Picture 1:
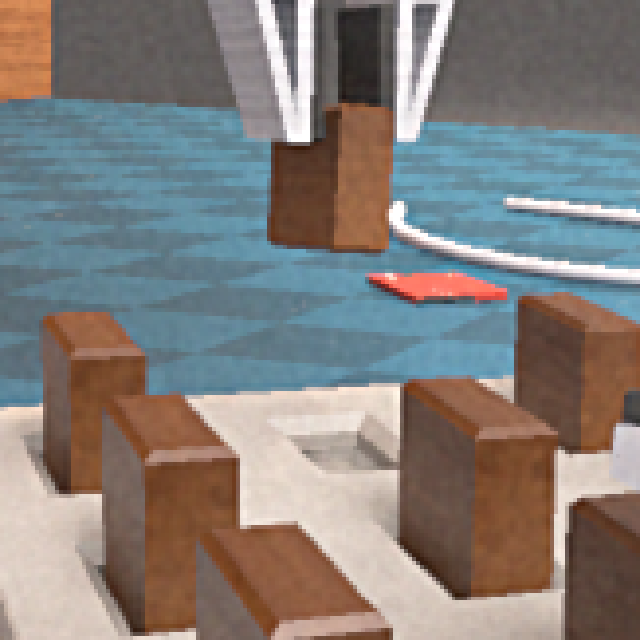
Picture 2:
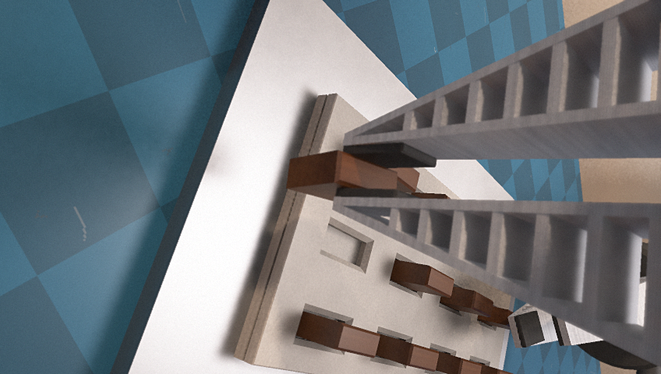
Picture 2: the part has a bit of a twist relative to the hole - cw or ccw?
ccw
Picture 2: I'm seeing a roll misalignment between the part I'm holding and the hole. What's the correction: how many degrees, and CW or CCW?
9° CW
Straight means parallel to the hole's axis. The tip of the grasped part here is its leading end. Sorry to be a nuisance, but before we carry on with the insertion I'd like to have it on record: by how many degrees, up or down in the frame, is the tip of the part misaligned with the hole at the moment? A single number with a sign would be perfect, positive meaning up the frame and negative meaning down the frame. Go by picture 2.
-6°
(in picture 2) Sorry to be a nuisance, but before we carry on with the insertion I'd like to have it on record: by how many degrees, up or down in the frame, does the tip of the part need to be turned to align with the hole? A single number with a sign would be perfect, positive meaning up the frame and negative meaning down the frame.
+6°
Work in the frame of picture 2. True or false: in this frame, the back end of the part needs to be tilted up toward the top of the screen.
False
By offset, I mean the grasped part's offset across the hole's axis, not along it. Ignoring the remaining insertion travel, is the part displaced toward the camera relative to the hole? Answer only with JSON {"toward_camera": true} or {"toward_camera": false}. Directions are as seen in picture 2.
{"toward_camera": true}
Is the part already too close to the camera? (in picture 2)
Yes
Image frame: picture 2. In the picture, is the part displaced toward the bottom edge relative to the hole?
No
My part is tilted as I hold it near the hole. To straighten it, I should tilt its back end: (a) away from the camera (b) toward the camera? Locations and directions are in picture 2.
a
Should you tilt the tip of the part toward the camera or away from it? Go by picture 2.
toward
